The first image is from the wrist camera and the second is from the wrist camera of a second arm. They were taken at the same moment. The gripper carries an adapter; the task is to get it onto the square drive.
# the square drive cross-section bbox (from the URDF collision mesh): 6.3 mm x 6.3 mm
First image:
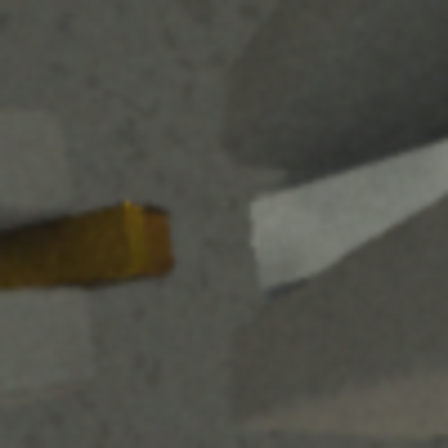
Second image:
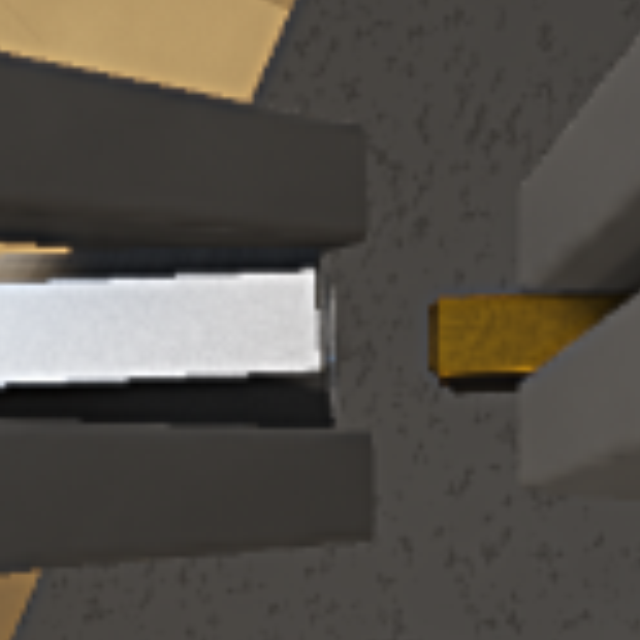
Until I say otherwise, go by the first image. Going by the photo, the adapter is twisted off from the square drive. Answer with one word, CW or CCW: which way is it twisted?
CW
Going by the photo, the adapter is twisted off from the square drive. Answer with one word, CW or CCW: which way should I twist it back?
CCW
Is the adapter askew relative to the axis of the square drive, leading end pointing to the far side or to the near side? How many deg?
Far side, 7 degrees
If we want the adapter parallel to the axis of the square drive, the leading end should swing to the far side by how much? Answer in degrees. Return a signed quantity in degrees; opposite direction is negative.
-7
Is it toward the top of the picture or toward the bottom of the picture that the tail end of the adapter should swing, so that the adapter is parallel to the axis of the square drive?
Down
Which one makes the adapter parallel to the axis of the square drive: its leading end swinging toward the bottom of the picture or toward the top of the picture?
Up
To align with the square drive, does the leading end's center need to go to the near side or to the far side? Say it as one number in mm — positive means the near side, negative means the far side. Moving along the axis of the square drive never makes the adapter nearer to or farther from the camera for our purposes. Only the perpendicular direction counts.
7
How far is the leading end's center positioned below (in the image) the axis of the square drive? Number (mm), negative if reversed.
4
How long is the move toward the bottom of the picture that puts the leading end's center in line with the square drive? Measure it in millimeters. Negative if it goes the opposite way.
-4
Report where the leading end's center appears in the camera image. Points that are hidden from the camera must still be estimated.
(298, 256)
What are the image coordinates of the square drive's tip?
(158, 237)
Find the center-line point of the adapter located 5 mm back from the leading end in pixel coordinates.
(341, 243)
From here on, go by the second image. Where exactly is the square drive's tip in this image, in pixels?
(434, 346)
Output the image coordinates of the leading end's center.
(329, 335)
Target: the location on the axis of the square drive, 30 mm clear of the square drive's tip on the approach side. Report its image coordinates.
(73, 355)
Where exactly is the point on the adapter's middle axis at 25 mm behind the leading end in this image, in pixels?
(31, 348)
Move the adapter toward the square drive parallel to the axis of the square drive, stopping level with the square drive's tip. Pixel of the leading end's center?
(450, 332)
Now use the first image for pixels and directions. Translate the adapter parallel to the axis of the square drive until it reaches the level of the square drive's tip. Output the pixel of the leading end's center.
(204, 274)
